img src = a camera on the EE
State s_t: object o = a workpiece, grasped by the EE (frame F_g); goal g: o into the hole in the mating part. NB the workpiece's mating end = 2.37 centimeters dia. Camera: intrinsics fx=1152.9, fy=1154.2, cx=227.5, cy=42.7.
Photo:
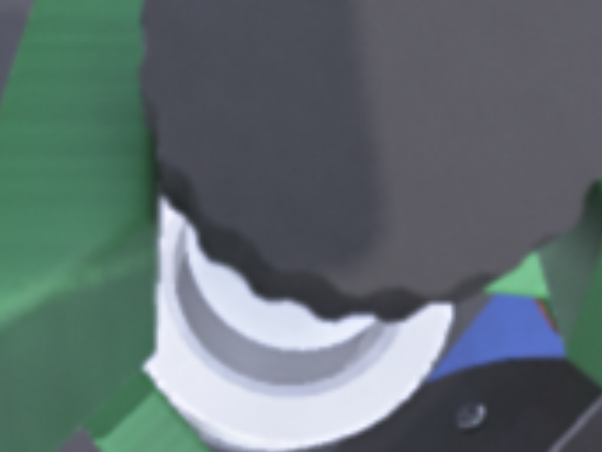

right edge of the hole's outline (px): (401, 266)
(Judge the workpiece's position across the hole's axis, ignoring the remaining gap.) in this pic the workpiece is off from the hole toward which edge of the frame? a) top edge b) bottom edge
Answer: a
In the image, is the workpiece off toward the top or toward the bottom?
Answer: Top
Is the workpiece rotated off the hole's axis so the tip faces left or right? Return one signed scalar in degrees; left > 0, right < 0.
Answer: 0
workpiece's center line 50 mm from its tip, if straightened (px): (360, 94)
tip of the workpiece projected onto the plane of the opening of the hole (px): (287, 257)
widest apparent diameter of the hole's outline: 232 px
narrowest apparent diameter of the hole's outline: 225 px
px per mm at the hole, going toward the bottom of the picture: 8.5
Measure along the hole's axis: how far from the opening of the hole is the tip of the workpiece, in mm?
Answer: Unclear from nearly end-on: roughly 8 to 22 mm. A side view would settle it.
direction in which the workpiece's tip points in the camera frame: [-0.03, 0.35, 0.94]
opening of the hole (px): (287, 265)
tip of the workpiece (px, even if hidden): (296, 237)
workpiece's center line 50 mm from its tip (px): (362, 95)
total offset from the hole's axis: 1 mm
